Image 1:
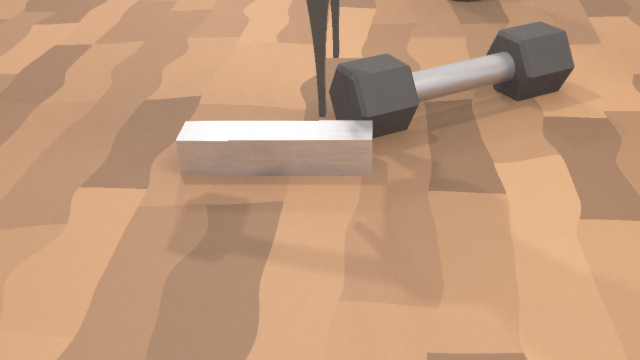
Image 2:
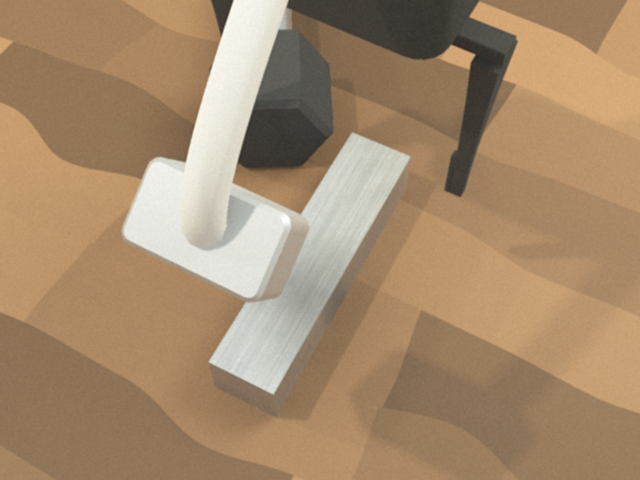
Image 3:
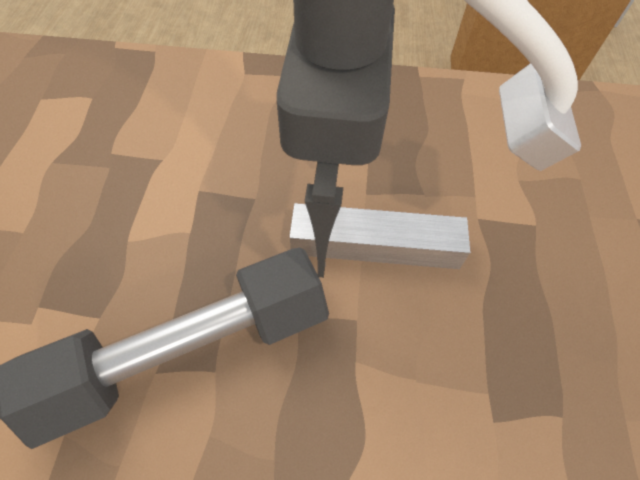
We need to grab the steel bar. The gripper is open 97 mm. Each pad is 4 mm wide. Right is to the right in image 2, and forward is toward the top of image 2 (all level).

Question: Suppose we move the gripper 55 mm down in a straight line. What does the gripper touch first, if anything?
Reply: The dumbbell
